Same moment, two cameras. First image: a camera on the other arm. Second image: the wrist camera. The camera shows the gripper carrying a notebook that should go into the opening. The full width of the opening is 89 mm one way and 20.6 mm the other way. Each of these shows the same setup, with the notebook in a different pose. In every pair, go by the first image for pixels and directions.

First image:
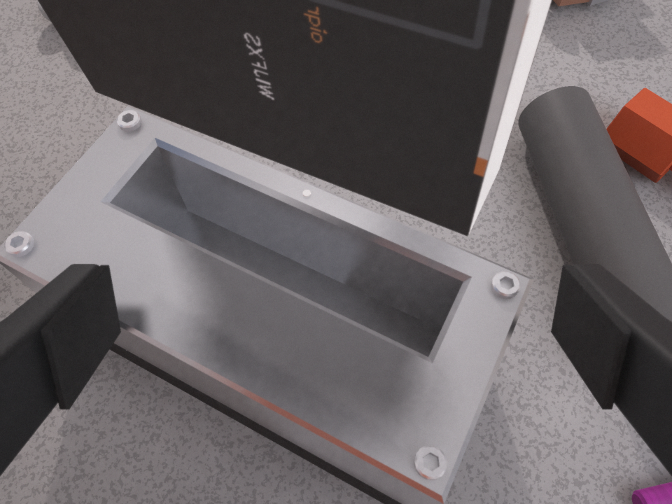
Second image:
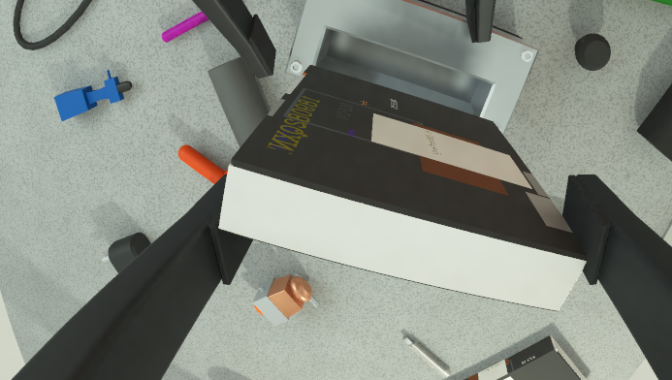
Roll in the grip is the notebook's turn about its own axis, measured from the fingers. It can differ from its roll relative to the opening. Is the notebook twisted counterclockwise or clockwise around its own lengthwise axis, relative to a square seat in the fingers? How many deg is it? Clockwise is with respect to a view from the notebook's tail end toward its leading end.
Clockwise, 19 degrees
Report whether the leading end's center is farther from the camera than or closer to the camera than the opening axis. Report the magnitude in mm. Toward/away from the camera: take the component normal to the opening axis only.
Farther, 8.9 mm
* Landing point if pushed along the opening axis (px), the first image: (296, 203)
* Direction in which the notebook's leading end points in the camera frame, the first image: [0.07, 0.46, 0.88]
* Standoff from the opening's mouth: 28.8 mm

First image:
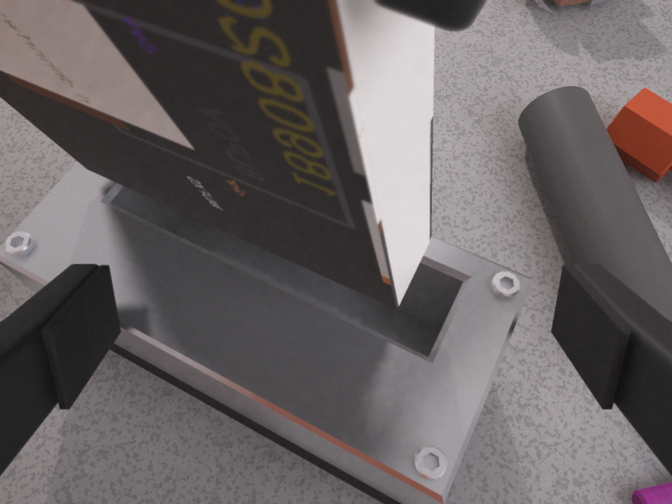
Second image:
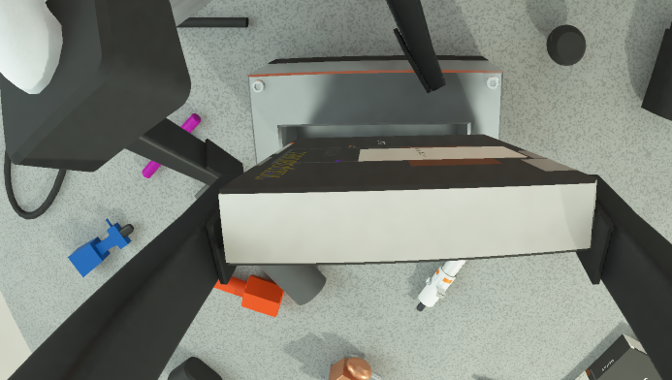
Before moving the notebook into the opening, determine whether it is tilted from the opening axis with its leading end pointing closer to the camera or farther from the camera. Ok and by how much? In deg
Farther, 6 degrees
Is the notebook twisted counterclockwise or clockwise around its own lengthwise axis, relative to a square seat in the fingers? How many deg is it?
Counterclockwise, 1 degree
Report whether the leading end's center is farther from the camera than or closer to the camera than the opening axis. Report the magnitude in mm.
Farther, 7.3 mm
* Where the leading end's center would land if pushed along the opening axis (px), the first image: (252, 218)
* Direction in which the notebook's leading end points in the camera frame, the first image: [0.15, 0.33, 0.93]
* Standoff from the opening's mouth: 7.2 mm

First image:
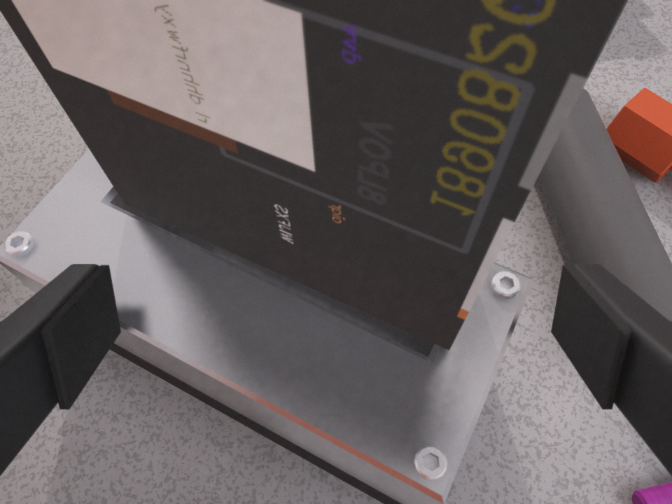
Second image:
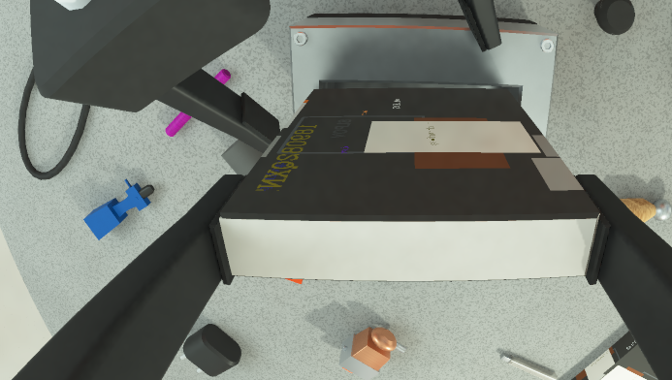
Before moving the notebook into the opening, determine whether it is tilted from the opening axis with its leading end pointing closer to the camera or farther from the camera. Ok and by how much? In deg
0 degrees
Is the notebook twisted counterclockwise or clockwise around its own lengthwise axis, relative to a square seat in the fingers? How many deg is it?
0 degrees
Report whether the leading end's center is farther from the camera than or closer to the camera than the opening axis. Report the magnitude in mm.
Closer, 2.9 mm
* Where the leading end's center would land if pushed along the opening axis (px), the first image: (294, 245)
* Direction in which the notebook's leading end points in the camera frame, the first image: [0.02, 0.47, 0.88]
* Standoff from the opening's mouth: 0.6 mm

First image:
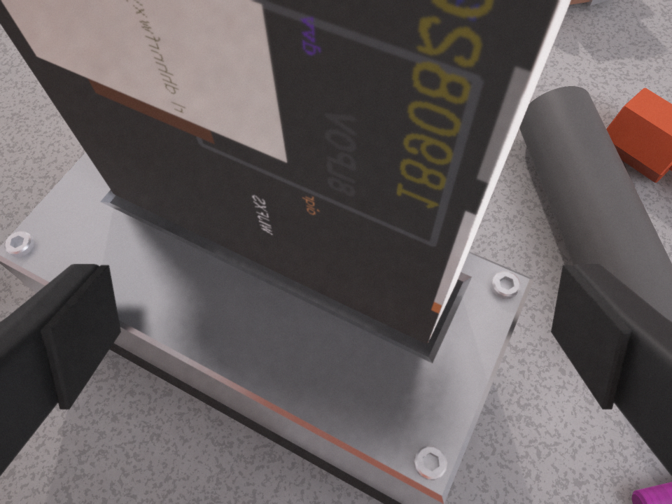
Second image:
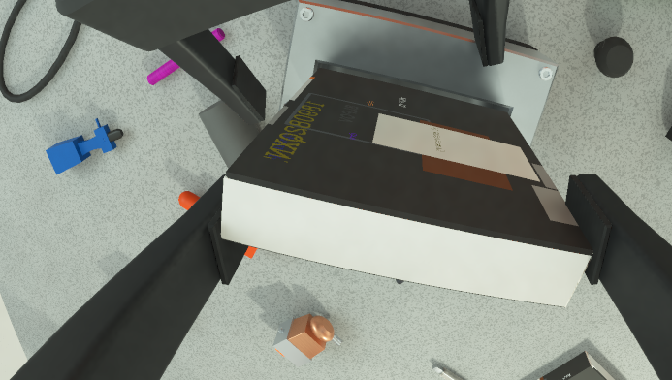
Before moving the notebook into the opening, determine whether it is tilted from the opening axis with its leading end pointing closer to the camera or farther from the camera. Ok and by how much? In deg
0 degrees
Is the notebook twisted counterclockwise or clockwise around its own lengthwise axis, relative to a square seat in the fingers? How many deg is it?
Clockwise, 14 degrees
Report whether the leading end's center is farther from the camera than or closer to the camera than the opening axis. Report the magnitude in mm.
Farther, 0.2 mm
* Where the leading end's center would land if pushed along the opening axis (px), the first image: (278, 236)
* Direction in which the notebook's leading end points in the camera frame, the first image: [0.02, 0.47, 0.88]
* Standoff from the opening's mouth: 0.3 mm
